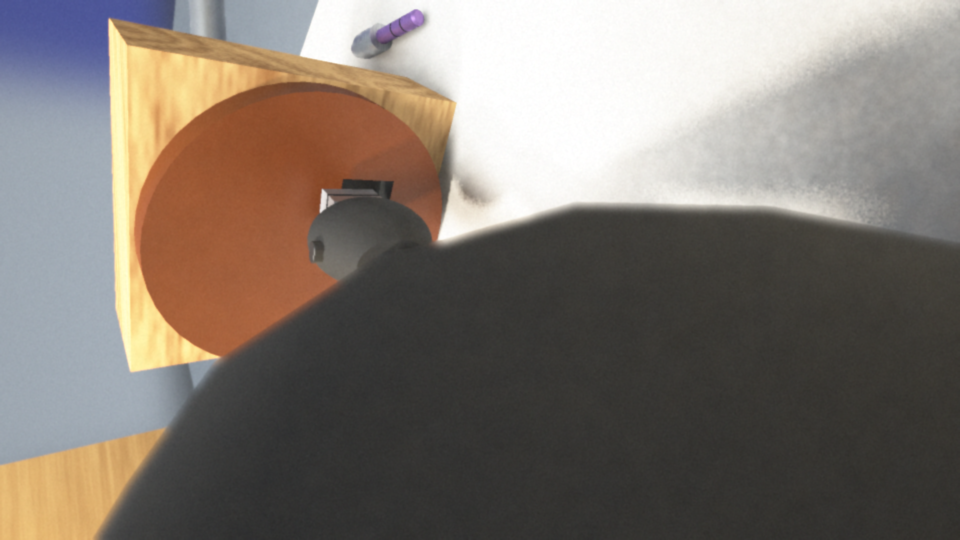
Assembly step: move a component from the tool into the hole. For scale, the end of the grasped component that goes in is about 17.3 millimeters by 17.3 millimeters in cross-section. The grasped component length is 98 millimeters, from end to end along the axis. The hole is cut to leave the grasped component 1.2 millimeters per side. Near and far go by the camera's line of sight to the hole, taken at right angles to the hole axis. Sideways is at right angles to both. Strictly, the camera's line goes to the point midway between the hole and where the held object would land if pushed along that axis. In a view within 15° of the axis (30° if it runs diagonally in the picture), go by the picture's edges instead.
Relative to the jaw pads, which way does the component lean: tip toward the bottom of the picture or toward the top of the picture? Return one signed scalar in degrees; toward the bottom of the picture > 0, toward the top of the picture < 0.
0.0
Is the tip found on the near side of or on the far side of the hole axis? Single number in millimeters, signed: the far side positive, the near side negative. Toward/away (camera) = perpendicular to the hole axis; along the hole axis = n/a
-8.0
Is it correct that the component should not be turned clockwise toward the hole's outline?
No
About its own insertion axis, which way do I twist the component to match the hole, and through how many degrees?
Clockwise, through 2.4 degrees.
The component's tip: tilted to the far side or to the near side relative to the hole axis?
far side
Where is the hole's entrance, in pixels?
(364, 206)
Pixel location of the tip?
(344, 212)
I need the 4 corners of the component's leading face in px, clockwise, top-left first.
(322, 189), (370, 189), (364, 234), (318, 235)
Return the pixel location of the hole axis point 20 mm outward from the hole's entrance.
(390, 231)
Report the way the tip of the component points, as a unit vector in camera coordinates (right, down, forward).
[-0.55, -0.46, 0.70]
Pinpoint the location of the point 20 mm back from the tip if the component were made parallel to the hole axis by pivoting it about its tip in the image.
(370, 239)
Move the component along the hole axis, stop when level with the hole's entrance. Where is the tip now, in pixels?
(337, 205)
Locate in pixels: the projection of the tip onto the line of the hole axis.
(371, 212)
